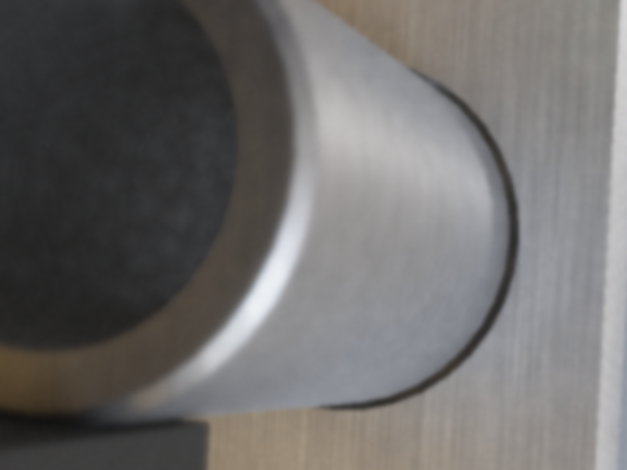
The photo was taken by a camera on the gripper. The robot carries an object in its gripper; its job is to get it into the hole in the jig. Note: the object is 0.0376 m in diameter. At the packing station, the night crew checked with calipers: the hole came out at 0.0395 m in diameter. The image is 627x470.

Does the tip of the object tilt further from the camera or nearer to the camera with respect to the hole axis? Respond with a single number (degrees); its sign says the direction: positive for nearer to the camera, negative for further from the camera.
0
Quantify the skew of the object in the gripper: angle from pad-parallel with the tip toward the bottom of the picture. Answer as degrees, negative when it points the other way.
0
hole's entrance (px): (346, 233)
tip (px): (342, 232)
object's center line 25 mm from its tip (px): (259, 209)
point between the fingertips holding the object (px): (158, 182)
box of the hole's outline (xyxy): [182, 59, 518, 410]
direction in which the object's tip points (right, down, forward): [0.22, 0.04, 0.98]
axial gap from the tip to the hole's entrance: 0.002 m
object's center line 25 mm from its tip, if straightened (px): (259, 211)
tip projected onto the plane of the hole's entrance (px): (348, 233)
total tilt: 0°
